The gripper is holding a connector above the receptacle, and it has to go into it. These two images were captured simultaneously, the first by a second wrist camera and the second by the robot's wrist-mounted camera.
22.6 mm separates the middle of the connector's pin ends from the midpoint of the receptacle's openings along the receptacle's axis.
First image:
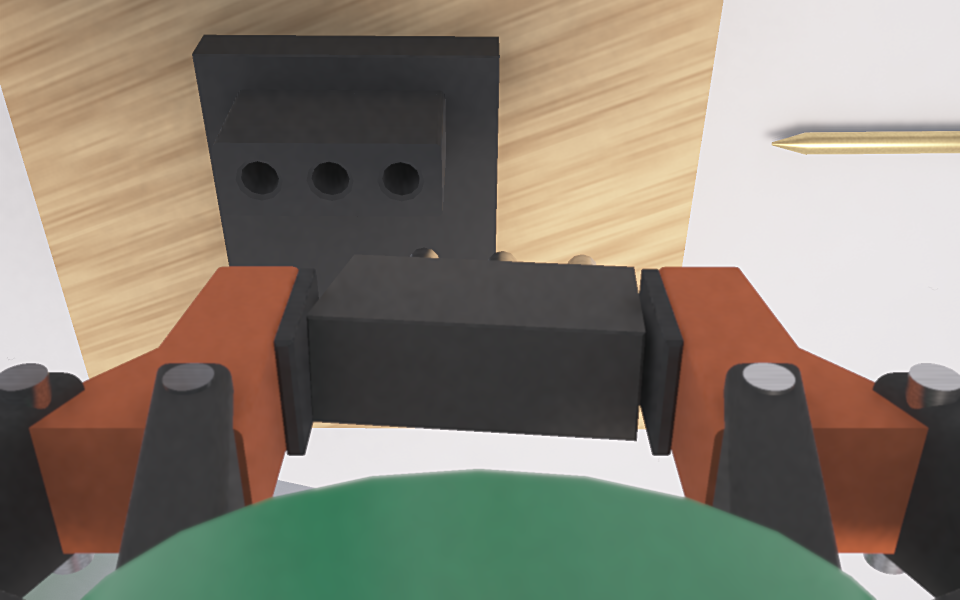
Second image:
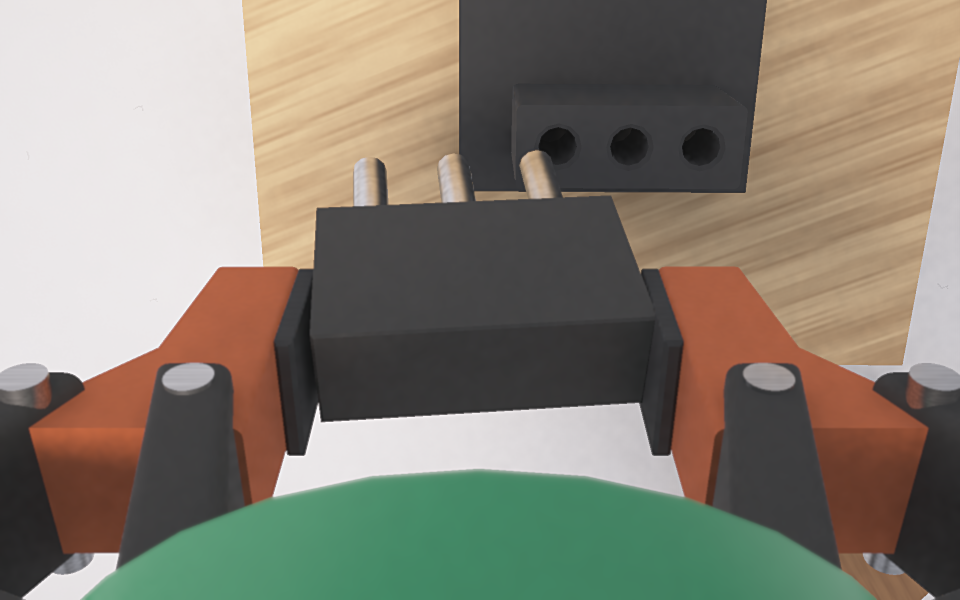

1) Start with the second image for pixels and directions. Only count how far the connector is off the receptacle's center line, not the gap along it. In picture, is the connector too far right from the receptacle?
No
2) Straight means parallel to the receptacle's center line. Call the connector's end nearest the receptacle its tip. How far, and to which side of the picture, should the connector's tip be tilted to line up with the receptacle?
6° to the right
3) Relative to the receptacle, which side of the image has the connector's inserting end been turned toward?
Left
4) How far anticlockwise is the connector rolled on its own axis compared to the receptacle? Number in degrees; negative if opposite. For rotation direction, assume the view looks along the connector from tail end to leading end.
0
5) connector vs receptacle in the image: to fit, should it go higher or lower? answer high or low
low
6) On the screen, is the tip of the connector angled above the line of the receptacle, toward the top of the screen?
Yes
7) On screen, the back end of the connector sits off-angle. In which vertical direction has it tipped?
Down
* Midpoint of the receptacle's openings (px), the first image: (330, 180)
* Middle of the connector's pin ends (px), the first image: (502, 266)
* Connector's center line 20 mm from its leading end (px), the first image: (490, 309)
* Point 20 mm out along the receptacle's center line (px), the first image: (313, 244)
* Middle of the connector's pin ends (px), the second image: (453, 167)
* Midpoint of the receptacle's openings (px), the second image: (629, 147)
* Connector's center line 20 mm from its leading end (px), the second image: (466, 248)
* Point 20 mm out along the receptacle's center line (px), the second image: (649, 178)
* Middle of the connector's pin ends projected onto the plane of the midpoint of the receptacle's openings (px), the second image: (456, 134)
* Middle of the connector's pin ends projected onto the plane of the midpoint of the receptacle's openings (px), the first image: (500, 191)
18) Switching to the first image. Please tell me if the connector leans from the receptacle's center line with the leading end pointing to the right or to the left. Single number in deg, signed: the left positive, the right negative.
-8
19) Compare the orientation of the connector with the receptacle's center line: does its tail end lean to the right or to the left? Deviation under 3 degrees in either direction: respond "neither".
Left
